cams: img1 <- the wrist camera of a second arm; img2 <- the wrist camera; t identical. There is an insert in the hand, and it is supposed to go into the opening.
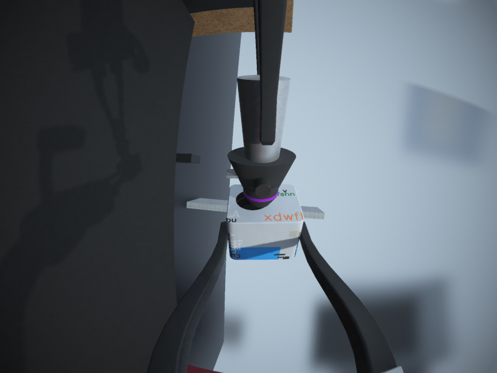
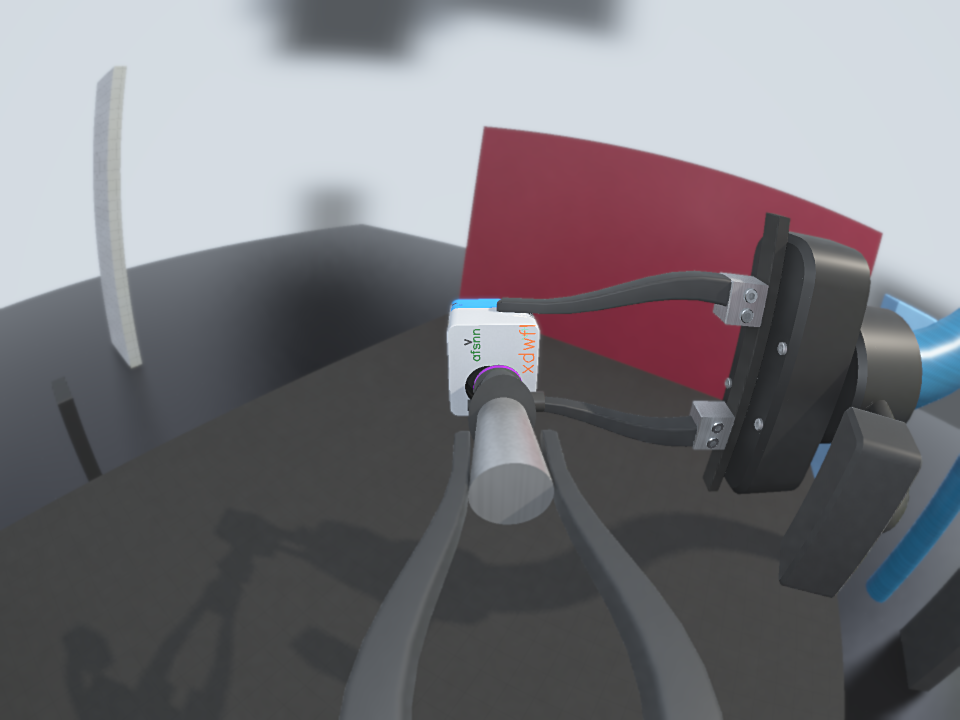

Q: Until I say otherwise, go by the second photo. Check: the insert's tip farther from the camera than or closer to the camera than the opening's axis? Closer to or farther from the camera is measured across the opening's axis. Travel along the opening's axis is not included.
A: closer
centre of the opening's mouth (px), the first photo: [252, 199]
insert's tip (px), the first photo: [260, 201]
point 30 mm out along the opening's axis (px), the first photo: [253, 146]
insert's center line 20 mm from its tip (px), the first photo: [261, 167]
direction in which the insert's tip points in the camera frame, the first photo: [0.00, 0.83, 0.56]
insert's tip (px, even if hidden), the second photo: [497, 378]
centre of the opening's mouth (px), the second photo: [488, 386]
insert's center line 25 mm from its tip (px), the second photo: [501, 415]
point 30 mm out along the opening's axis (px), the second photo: [492, 434]
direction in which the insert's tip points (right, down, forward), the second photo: [-0.02, -0.43, 0.90]
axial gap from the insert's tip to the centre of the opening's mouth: 0.8 mm
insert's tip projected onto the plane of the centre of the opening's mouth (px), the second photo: [497, 377]
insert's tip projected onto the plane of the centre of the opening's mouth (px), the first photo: [260, 203]
